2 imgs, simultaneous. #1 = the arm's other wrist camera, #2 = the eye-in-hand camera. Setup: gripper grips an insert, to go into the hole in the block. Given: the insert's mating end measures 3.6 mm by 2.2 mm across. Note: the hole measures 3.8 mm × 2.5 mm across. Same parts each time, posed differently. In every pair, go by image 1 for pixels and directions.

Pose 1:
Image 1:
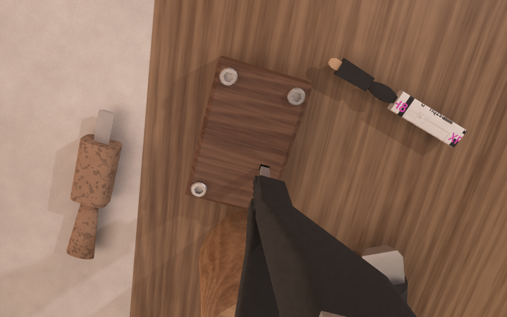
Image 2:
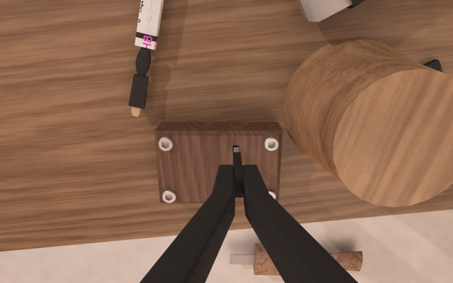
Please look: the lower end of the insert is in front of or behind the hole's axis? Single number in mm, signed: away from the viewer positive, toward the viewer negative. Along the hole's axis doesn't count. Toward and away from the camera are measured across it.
0.0

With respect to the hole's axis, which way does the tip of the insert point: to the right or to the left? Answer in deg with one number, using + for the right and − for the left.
0

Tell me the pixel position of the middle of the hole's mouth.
(264, 168)

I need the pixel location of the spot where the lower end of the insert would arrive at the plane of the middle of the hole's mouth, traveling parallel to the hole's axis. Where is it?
(264, 168)

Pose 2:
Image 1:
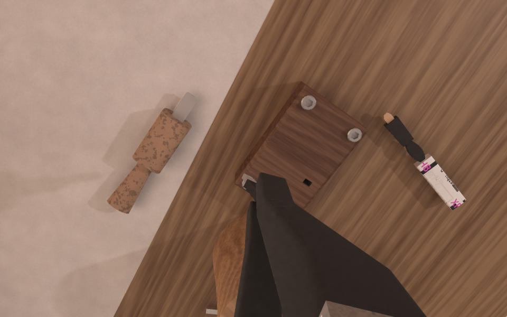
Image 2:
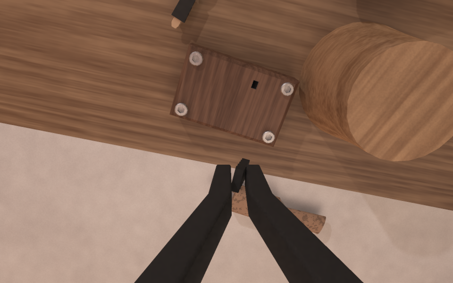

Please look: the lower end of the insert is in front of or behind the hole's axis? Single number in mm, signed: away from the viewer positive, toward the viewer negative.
-19.5

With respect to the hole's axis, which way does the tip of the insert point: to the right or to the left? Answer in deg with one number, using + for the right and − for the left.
-17

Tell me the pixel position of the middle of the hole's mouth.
(307, 182)

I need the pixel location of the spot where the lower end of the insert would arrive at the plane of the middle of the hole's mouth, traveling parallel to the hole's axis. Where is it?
(247, 155)

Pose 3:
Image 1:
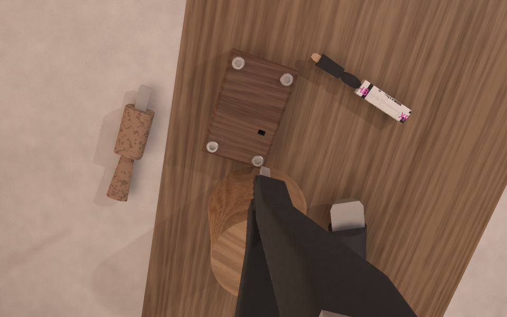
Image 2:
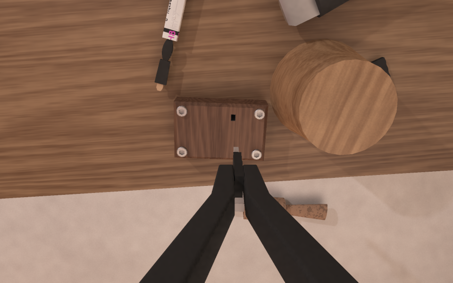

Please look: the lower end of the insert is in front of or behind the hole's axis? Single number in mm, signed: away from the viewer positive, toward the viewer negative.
0.0

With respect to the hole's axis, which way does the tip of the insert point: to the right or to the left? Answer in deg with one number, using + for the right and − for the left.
0

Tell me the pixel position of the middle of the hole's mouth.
(261, 132)

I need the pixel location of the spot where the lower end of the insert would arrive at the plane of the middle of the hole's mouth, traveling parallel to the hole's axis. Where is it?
(261, 132)

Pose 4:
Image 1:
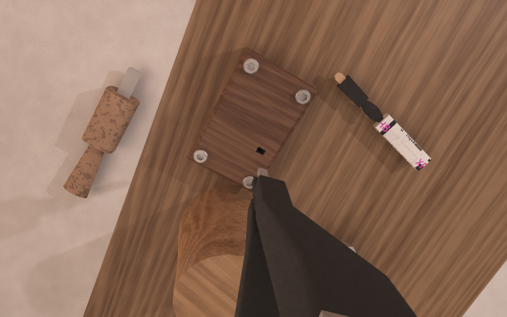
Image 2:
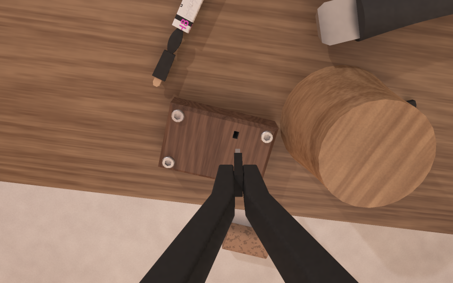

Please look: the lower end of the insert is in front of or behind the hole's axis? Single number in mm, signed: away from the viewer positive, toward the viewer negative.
0.1

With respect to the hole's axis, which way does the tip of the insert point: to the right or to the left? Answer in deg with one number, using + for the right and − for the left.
-2

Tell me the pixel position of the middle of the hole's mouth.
(260, 151)

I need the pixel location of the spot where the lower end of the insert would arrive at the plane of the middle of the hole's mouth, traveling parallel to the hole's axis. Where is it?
(260, 151)

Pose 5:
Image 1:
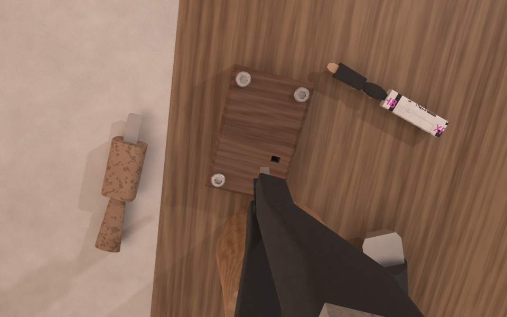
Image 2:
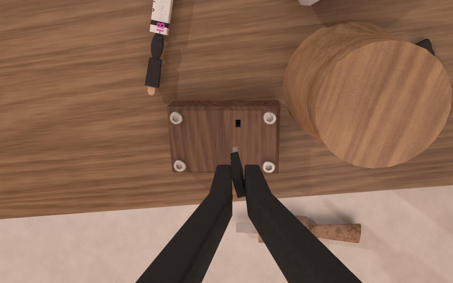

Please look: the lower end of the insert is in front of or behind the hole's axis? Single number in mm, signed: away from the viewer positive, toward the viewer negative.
-3.3

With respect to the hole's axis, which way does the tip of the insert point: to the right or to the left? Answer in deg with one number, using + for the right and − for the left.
3

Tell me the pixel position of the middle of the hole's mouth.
(275, 159)

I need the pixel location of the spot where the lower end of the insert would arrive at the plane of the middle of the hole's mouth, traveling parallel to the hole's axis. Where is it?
(261, 156)
